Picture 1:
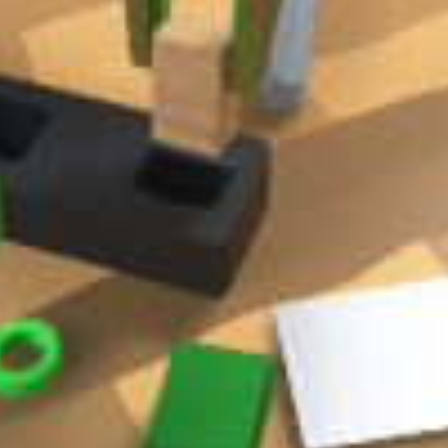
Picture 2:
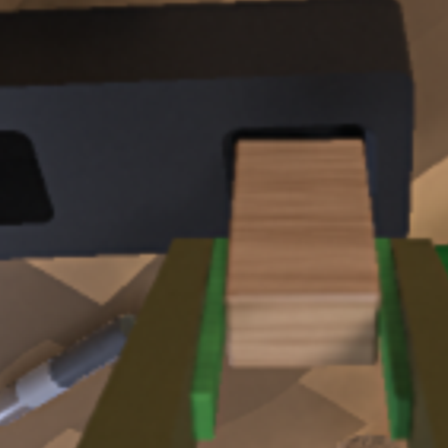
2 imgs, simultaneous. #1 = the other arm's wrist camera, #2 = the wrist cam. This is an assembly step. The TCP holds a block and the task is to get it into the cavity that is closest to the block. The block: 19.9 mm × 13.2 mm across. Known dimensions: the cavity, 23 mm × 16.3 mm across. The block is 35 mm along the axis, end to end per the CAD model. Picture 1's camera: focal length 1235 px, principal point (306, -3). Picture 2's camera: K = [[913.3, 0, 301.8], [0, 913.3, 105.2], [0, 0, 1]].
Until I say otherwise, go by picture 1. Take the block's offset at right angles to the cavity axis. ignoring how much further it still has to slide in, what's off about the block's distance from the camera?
it's too far
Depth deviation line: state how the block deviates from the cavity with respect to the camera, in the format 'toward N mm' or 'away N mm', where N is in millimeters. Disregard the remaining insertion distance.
away 6.5 mm
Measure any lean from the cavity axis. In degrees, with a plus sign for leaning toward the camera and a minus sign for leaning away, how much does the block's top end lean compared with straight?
-6°
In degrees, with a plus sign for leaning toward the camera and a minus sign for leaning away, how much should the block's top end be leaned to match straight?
+6°
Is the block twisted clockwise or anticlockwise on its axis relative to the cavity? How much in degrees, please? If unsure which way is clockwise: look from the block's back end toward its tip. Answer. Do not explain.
Clockwise, 3°
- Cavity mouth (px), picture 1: (184, 175)
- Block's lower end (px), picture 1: (193, 136)
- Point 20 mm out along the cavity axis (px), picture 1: (181, 123)
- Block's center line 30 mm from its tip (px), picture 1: (196, 48)
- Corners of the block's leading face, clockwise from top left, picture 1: (172, 115), (232, 132), (215, 157), (154, 139)
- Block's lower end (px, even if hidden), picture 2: (300, 171)
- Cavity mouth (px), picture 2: (300, 168)
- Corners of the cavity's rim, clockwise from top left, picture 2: (230, 135), (366, 130), (366, 198), (239, 203)
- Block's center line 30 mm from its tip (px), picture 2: (302, 305)
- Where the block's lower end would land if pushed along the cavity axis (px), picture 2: (300, 137)
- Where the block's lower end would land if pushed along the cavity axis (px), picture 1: (194, 157)
